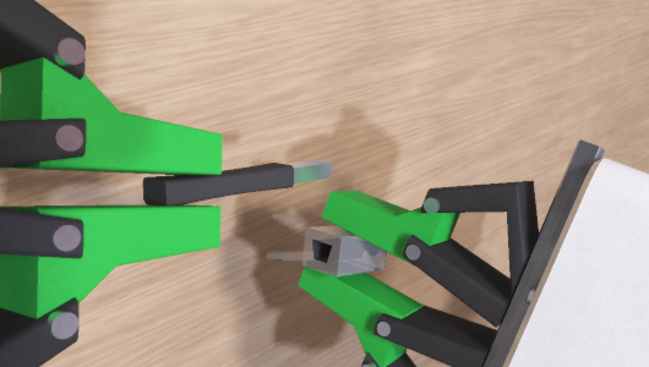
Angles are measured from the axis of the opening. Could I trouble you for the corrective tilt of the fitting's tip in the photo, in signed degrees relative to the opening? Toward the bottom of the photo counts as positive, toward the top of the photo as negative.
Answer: +7.7°
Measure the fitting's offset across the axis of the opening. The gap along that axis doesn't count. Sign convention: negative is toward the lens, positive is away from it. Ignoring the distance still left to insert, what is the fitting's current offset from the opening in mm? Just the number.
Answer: -11.6
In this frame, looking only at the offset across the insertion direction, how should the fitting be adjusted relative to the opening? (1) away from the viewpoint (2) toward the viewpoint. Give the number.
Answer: 1
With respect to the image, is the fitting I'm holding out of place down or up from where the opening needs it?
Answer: up
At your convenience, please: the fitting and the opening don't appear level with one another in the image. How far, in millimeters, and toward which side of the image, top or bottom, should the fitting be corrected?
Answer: Toward the bottom, 25.2 mm
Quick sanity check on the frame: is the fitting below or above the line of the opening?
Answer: Above
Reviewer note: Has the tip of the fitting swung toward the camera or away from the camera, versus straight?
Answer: The tip has swung 3.5° away from the camera.
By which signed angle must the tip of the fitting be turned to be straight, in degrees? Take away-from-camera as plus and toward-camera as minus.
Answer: -3.5°
